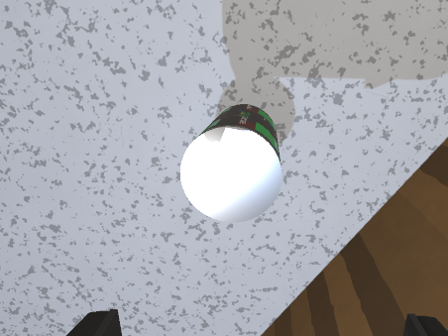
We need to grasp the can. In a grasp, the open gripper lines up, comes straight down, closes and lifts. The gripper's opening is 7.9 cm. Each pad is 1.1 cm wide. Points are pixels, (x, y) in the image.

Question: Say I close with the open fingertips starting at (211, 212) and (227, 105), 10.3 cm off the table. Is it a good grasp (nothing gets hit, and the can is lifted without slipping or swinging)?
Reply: Yes
